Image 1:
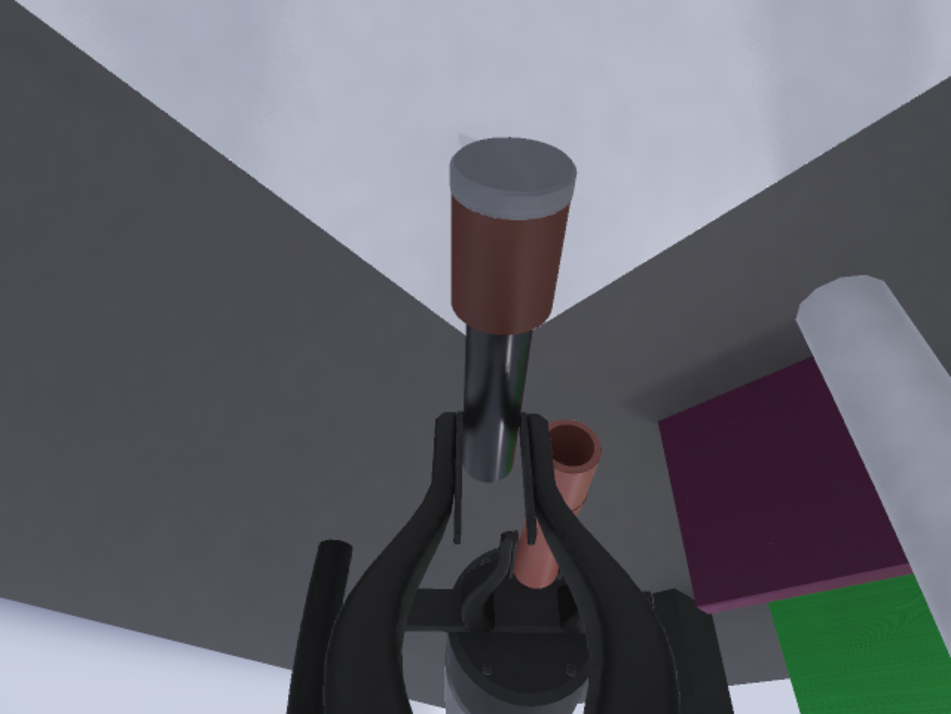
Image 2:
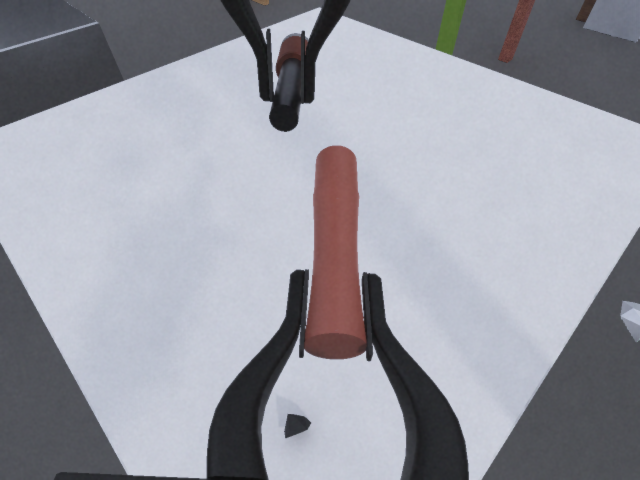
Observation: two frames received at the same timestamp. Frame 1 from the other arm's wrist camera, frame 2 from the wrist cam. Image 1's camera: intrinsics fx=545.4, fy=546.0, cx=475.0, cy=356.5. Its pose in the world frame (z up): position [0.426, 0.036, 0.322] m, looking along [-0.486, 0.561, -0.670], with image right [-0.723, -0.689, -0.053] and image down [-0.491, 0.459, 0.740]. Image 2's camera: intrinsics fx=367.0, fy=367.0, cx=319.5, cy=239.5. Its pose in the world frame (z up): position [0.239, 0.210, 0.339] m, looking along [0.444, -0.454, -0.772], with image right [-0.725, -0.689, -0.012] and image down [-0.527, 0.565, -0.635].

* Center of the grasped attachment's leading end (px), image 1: (569, 444)
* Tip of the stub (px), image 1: (487, 460)
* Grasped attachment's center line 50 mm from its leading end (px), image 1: (546, 525)
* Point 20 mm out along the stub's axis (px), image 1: (484, 503)
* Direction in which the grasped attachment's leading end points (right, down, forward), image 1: [0.03, -0.67, -0.74]
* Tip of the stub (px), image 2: (283, 118)
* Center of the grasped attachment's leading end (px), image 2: (336, 161)
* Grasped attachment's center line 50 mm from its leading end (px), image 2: (335, 253)
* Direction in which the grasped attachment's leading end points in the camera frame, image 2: [0.03, -0.77, 0.64]
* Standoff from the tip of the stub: 1.08 cm
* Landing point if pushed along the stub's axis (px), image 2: (336, 147)
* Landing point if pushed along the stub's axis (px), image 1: (576, 420)
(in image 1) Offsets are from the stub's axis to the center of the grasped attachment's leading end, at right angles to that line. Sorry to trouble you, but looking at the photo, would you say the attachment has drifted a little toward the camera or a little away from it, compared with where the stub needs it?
away
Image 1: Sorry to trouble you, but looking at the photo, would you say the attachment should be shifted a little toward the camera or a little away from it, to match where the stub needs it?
toward
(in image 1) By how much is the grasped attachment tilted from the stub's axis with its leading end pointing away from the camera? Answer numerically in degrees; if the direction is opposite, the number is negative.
-3
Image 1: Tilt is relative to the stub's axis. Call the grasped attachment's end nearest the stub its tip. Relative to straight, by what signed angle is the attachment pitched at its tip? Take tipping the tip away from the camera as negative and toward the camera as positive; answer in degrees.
+3°
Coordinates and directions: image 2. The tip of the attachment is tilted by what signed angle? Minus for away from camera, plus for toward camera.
+3°
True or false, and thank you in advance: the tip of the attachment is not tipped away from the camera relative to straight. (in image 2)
True
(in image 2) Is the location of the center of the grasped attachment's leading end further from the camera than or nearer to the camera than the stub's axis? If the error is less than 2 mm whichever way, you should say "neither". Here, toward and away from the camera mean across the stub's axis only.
Further
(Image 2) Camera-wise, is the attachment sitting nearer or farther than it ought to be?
farther
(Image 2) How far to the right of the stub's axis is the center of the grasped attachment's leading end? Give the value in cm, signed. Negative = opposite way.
2.41
